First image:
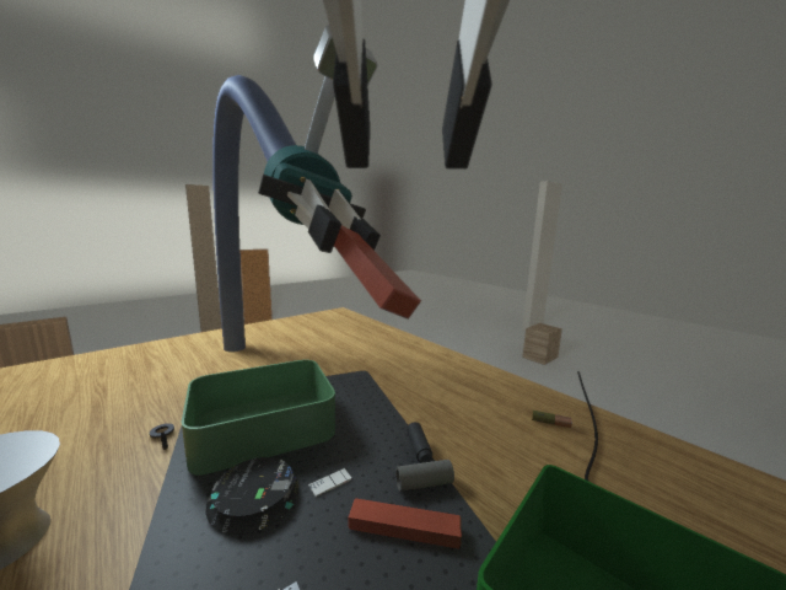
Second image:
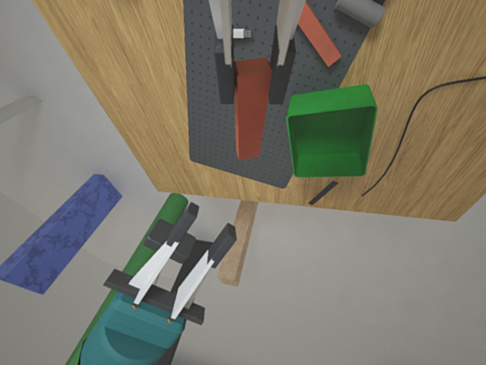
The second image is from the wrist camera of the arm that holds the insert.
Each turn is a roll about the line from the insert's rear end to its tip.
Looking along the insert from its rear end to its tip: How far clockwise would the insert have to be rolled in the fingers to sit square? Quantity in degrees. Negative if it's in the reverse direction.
12.1
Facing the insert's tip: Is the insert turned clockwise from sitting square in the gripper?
yes
